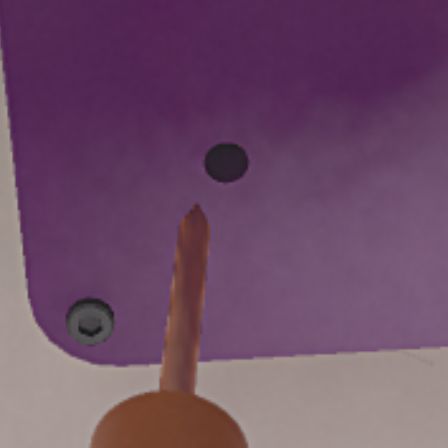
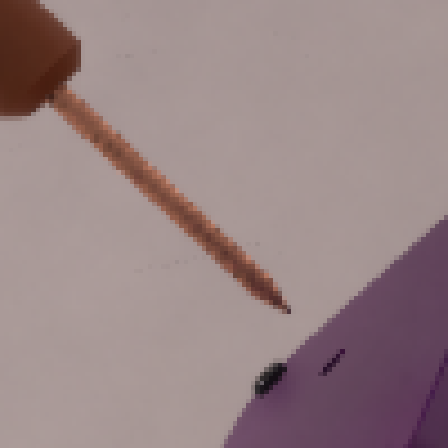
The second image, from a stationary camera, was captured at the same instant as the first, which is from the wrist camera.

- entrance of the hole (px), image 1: (226, 162)
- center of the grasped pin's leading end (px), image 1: (197, 205)
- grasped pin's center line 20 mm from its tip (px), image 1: (183, 330)
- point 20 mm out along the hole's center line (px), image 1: (235, 271)
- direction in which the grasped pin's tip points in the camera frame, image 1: [0.08, -0.52, 0.85]
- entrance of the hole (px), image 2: (332, 363)
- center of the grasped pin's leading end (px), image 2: (290, 313)
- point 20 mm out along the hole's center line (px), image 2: (196, 239)
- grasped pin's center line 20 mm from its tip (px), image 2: (155, 187)
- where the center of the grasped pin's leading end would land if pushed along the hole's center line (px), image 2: (334, 353)
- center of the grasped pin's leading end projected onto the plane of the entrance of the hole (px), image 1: (195, 171)
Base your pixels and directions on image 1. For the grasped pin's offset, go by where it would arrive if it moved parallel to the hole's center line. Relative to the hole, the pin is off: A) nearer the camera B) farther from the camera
B
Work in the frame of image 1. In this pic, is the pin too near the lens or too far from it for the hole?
Too far
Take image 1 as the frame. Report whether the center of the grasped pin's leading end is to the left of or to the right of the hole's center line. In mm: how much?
2.8 mm left
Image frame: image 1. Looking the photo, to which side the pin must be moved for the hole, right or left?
Right
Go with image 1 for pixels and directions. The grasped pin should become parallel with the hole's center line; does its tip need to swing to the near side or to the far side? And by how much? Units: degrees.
2 degrees to the far side
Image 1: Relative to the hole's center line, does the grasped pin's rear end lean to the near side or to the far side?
far side
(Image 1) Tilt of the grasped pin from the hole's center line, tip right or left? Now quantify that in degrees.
4 degrees right
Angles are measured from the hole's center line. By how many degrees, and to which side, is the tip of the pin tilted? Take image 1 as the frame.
4° to the right
